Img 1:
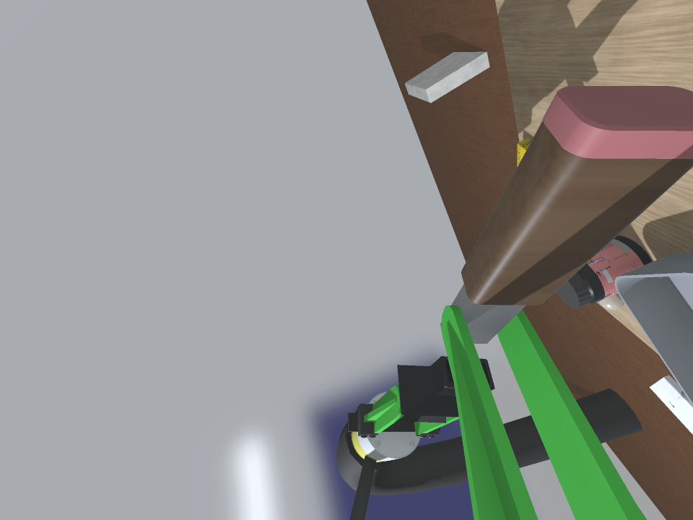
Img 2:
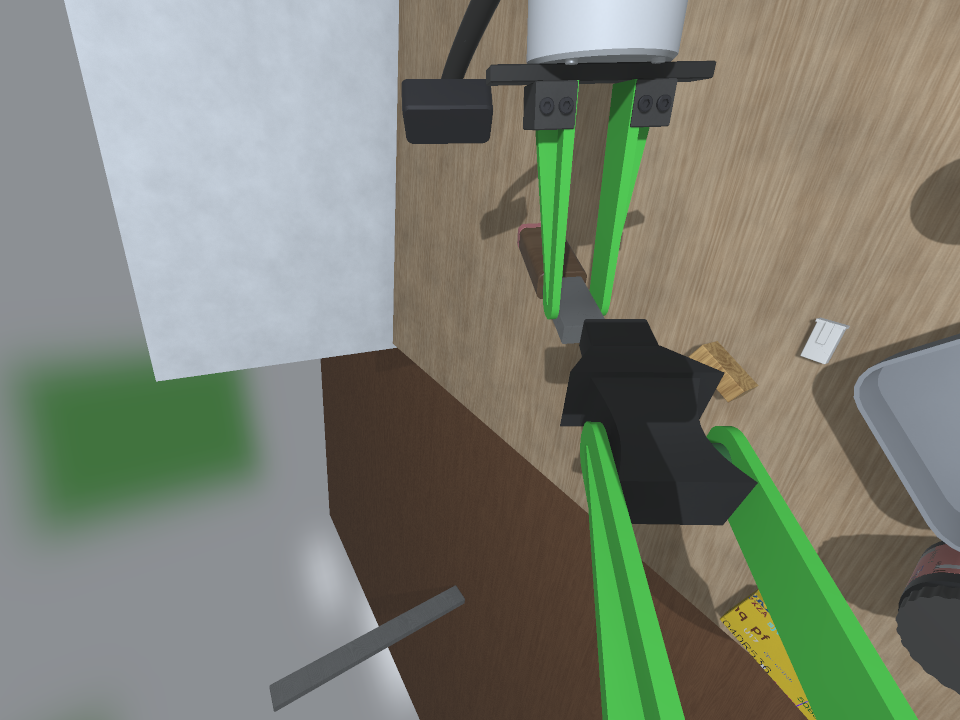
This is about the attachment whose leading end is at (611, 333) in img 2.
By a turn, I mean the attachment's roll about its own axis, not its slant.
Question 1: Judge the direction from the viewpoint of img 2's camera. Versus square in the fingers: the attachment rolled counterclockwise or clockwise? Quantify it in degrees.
Counterclockwise, 2°
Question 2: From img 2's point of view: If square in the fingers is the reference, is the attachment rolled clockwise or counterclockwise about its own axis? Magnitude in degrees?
Counterclockwise, 2°
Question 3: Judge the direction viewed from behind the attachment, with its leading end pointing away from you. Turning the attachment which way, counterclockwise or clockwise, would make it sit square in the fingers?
Clockwise
